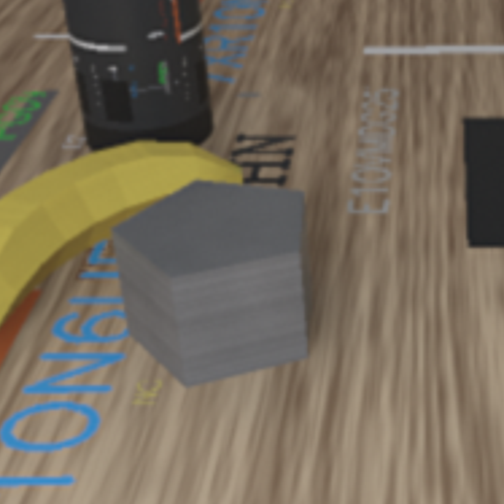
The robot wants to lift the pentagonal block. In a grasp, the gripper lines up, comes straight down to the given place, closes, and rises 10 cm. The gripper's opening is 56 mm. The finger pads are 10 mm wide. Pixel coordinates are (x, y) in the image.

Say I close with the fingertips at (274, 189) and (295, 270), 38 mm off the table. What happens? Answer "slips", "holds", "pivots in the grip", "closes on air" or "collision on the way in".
holds
